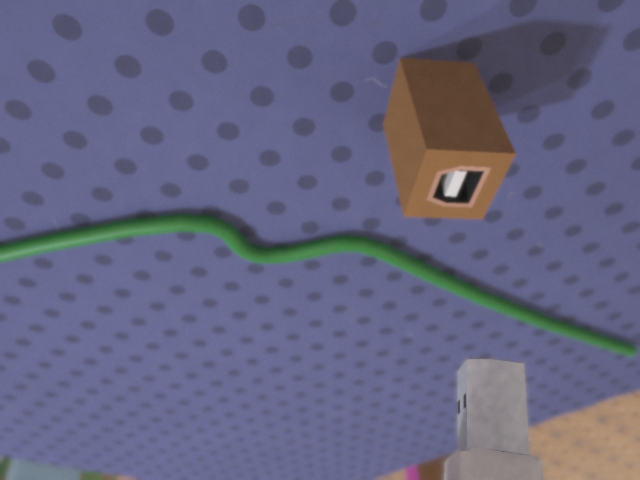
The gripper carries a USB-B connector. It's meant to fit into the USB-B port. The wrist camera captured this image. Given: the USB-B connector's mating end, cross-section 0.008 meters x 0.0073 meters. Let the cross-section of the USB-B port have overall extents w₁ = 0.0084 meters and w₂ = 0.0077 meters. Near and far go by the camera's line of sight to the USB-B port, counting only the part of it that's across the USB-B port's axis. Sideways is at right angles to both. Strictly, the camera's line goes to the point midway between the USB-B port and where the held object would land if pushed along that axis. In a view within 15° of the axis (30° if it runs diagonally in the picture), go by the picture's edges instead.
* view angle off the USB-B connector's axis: 71°
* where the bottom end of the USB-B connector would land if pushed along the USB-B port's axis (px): (435, 185)
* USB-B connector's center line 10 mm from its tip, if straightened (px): (509, 439)
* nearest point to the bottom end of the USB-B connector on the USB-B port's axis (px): (515, 367)
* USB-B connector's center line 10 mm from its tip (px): (489, 441)
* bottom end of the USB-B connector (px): (488, 367)
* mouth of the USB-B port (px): (456, 187)
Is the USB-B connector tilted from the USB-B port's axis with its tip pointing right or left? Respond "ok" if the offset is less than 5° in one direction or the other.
right
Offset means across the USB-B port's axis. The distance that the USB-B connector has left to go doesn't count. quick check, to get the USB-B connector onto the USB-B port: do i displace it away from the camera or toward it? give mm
away from the camera, 2 mm
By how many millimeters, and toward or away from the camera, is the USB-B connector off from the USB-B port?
2 mm toward the camera.
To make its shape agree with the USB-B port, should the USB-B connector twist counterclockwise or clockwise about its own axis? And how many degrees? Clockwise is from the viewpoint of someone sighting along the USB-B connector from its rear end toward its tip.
clockwise, 6°
